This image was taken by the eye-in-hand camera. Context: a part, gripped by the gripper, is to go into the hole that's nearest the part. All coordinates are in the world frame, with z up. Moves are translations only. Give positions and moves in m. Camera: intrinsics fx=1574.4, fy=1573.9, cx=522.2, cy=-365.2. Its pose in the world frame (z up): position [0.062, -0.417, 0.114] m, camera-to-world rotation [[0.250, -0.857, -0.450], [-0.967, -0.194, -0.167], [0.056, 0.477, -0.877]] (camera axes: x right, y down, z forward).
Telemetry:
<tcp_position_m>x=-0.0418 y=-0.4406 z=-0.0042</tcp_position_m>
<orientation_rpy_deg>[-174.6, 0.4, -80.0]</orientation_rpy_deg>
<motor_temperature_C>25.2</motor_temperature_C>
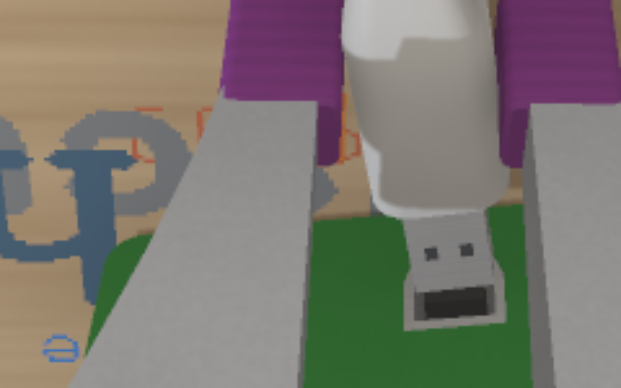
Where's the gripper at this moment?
x=-0.0418 y=-0.4406 z=-0.0042
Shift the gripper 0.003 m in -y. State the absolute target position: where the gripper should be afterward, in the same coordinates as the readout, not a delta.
x=-0.0418 y=-0.4436 z=-0.0042
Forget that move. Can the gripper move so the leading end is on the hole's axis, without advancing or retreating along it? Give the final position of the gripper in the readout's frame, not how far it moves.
x=-0.0419 y=-0.4403 z=-0.0036
